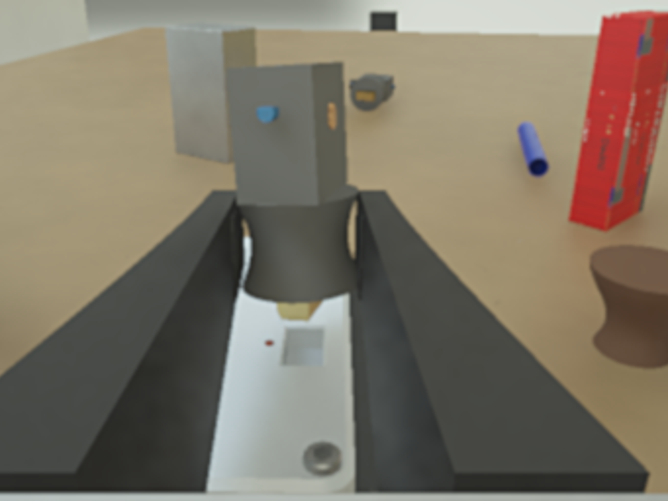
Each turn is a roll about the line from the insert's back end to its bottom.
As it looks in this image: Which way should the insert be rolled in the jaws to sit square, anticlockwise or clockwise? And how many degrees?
16.0° anticlockwise
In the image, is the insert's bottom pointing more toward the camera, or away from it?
away
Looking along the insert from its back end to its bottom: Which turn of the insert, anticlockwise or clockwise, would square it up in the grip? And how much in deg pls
16.0° anticlockwise
